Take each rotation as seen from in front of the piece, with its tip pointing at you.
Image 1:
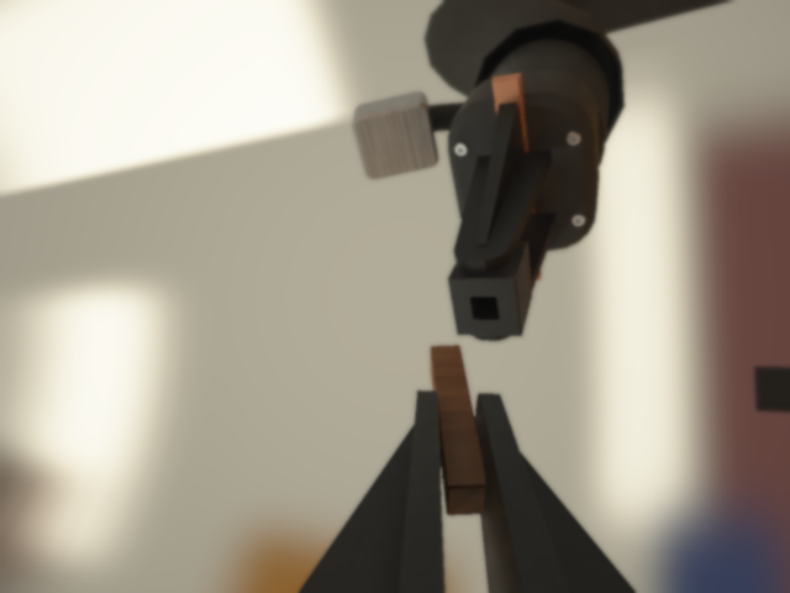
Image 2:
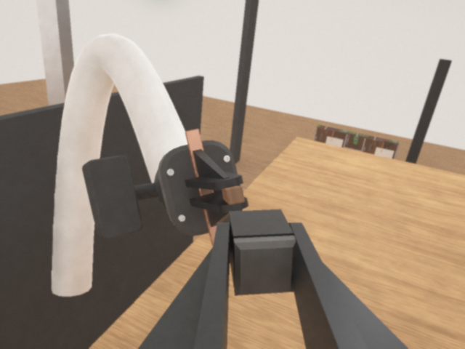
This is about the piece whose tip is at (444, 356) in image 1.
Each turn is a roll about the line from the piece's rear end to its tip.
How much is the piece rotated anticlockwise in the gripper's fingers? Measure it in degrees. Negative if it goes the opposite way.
-2
